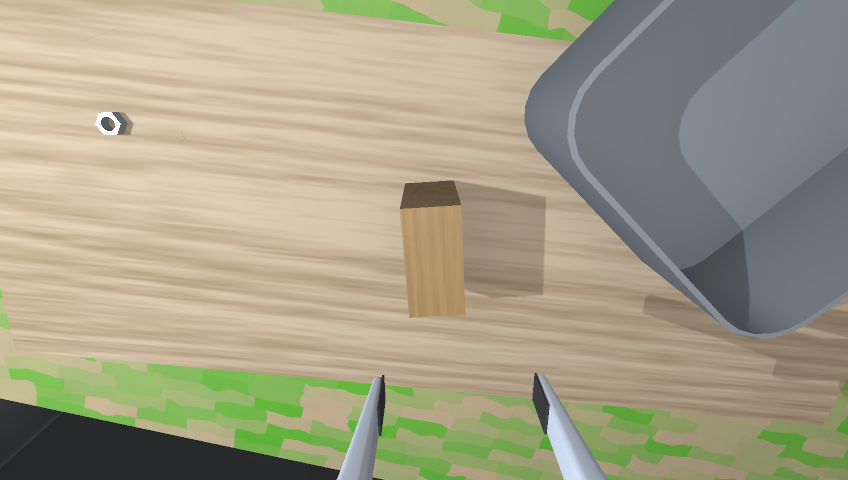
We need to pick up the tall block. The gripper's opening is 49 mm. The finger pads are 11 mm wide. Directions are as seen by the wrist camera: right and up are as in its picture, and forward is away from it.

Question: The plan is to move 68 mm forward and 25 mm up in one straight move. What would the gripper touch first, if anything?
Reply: Nothing

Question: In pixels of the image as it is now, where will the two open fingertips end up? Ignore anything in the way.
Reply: (398, 289) and (497, 288)

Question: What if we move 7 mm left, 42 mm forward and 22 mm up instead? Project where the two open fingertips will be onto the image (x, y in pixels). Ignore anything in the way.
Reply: (377, 301) and (490, 300)

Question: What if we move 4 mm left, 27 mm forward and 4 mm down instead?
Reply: (381, 373) and (505, 371)

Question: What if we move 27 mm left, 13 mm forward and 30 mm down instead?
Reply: (314, 458) and (449, 456)

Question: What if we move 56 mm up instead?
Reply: (385, 220) and (533, 218)
